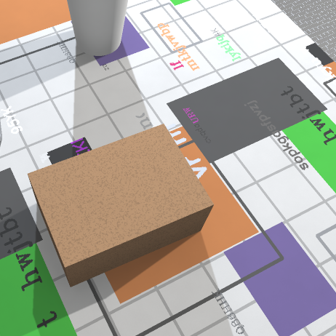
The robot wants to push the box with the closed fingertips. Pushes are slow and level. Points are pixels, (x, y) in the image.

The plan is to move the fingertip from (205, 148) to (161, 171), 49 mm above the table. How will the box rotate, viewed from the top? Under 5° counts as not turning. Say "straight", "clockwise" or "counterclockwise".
straight
